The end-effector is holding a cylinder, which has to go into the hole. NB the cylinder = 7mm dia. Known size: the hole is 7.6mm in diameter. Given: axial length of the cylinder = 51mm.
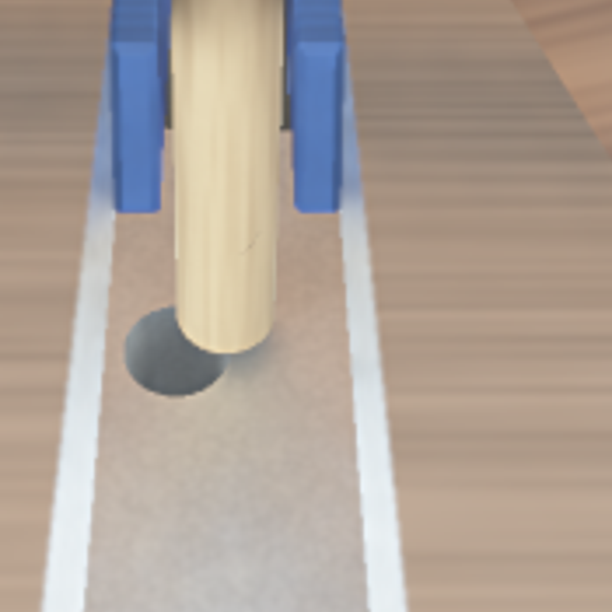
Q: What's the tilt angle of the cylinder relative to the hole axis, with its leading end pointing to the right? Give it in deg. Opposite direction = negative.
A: -0.4
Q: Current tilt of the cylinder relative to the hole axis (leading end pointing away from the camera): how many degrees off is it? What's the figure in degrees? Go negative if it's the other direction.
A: 0.0
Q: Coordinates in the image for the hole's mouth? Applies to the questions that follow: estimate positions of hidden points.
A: (176, 350)
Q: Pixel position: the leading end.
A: (225, 311)
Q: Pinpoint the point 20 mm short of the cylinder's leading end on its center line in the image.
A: (226, 127)
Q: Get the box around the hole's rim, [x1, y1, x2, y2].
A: [123, 306, 230, 396]
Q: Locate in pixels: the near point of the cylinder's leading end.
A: (227, 353)
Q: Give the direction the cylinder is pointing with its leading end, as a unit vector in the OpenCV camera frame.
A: [-0.01, 0.75, 0.66]
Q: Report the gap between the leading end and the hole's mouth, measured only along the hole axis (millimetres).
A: 1 mm
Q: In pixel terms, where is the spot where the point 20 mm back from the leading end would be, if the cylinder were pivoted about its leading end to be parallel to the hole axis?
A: (224, 127)
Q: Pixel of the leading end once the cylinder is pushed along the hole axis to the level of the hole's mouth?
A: (225, 323)
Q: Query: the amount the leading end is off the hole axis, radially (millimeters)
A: 4 mm
